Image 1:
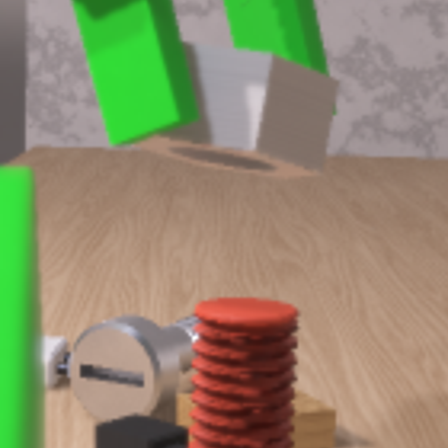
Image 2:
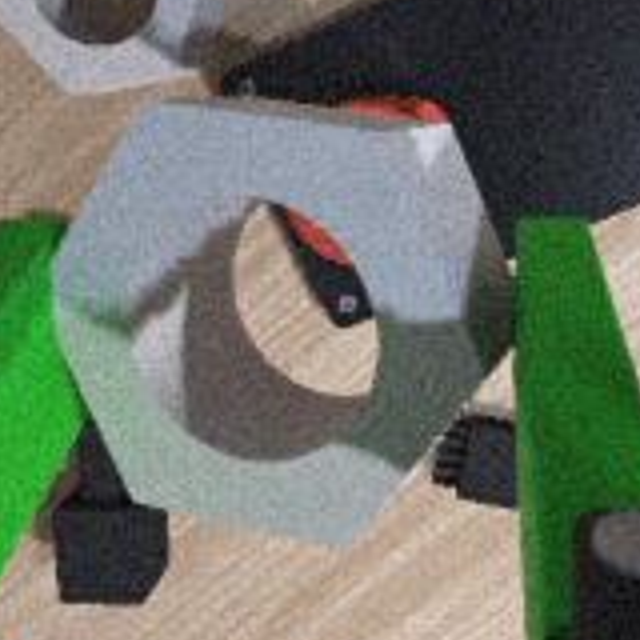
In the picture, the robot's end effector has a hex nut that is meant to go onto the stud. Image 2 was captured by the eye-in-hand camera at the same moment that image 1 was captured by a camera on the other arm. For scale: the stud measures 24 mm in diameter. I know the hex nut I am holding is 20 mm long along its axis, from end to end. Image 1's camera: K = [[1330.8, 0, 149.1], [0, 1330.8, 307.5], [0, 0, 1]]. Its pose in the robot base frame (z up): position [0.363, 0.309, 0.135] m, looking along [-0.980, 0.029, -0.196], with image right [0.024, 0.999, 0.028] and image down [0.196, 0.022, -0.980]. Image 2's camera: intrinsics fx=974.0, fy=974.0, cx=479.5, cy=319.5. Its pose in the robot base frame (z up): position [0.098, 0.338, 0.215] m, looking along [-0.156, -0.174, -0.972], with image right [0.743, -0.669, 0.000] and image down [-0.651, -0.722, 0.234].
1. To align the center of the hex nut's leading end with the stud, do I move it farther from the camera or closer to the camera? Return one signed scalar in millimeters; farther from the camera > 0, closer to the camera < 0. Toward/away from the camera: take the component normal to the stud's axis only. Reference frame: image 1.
-4.3

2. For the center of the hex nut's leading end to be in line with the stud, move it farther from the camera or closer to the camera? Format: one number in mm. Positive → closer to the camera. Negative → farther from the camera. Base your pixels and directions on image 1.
4.3

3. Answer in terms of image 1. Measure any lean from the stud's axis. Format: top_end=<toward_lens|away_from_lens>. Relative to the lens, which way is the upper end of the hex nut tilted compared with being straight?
top_end=away_from_lens

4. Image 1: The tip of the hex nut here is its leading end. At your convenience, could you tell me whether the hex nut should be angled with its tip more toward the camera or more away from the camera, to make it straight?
Away
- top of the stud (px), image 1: (246,306)
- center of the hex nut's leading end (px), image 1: (222,159)
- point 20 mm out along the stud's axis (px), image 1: (250,216)
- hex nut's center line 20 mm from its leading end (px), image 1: (239,69)
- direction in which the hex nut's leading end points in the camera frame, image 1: [-0.18, 0.98, 0.01]
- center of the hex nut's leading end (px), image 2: (335,288)
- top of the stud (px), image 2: (362,186)
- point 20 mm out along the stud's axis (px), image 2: (342,203)
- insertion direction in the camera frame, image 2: [0.00, -0.23, 0.97]
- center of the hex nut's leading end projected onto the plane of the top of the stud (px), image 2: (368,242)
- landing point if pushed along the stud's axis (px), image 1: (217,302)

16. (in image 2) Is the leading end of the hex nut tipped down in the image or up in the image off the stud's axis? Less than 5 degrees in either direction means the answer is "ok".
ok

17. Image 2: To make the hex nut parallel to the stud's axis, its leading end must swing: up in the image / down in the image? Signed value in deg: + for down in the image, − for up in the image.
0
